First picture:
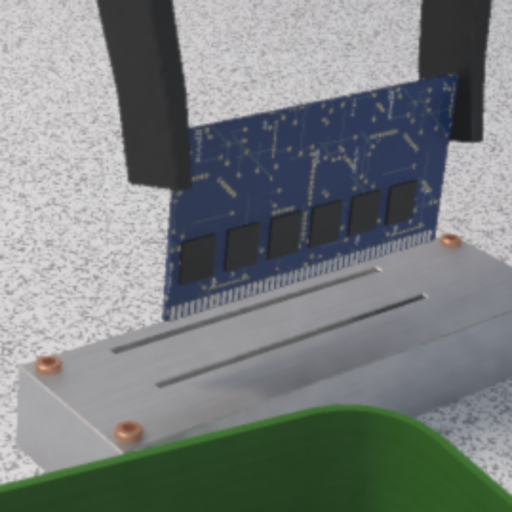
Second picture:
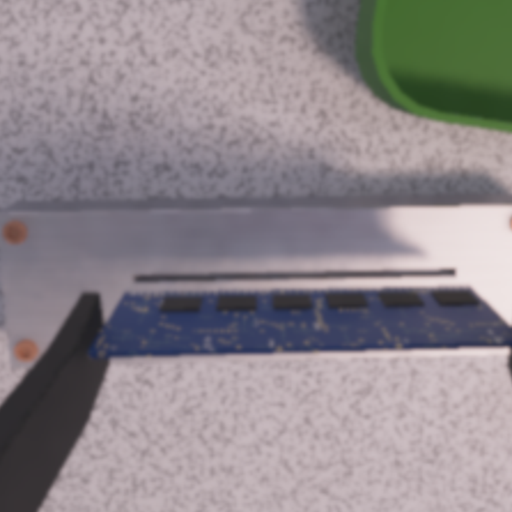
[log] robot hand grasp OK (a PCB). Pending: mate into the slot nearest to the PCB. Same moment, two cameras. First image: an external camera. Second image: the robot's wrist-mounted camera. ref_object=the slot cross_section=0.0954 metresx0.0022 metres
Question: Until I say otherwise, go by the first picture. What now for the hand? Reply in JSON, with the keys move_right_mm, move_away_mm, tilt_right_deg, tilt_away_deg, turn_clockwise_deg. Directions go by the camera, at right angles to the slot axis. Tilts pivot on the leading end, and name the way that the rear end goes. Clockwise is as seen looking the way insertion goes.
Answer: {"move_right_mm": -0.2, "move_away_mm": -0.1, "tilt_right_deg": 0, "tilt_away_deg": 0, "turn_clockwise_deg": 0}

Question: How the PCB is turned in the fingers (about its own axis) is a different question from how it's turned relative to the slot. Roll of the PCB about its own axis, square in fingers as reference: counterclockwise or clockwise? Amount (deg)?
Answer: Counterclockwise, 1 deg
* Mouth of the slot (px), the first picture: (301, 336)
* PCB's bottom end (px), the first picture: (308, 277)
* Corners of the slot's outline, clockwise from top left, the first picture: (161, 381), (417, 295), (423, 298), (166, 385)
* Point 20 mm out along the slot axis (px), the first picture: (308, 270)
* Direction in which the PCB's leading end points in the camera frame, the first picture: [-0.09, 0.92, 0.38]
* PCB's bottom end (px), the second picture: (298, 290)
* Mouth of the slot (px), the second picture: (296, 275)
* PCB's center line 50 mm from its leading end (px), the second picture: (310, 349)
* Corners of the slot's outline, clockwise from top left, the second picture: (140, 275), (449, 269), (449, 276), (140, 282)
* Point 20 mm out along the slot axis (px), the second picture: (299, 293)
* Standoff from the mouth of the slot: 18 mm
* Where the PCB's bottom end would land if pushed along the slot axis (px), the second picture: (295, 275)
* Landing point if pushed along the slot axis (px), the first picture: (301, 336)
